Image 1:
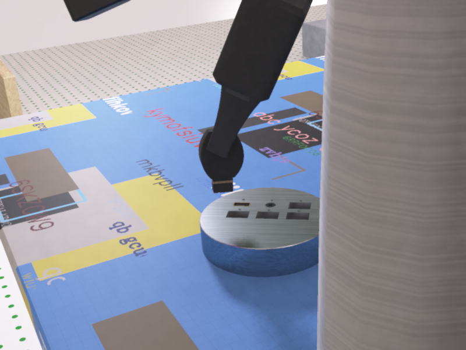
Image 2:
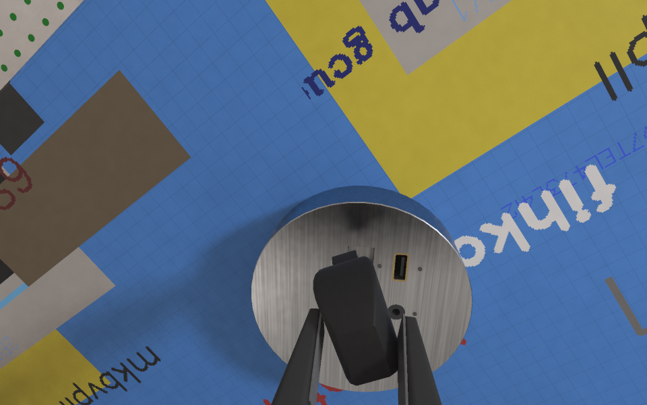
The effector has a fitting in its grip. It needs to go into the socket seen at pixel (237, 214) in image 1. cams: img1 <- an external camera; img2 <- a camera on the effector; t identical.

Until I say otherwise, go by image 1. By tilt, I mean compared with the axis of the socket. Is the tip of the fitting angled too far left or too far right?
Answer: Too far left
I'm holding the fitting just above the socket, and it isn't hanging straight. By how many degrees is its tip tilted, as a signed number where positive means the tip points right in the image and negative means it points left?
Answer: -2°
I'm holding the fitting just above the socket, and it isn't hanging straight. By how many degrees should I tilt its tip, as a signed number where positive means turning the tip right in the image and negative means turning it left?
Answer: 2°
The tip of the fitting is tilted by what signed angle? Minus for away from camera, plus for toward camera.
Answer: +8°
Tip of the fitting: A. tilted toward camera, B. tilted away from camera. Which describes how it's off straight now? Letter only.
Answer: A
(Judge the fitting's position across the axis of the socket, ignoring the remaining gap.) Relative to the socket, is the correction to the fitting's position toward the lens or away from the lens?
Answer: Away from the lens
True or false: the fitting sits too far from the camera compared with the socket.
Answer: False
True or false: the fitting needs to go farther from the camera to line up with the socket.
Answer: True
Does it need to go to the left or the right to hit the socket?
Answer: right
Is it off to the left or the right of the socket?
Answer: left
